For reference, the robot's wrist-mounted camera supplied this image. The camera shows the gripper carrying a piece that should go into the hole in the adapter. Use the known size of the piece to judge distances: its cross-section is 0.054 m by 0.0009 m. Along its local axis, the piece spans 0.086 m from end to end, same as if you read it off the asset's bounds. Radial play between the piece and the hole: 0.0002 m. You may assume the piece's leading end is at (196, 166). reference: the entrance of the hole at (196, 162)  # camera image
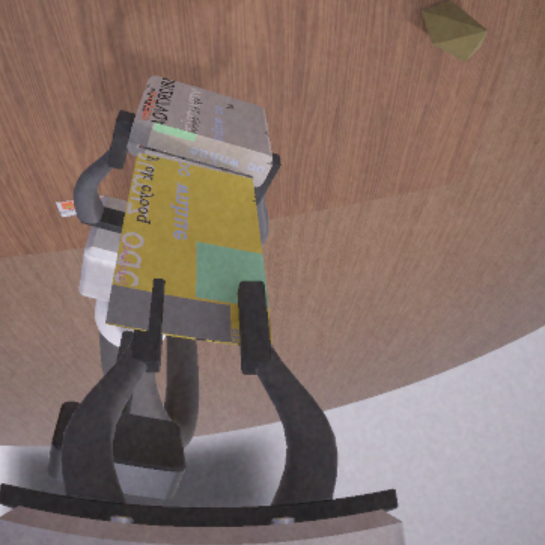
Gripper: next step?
Tilt the piece's tail end 2° left, pivoting on its leading end. Then slide it straight in.
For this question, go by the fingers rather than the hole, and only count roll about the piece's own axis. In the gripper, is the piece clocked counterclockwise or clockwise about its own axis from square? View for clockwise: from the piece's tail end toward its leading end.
Clockwise
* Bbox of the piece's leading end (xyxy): [140, 152, 249, 179]
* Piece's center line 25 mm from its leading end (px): (195, 204)
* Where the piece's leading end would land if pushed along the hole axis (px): (196, 162)
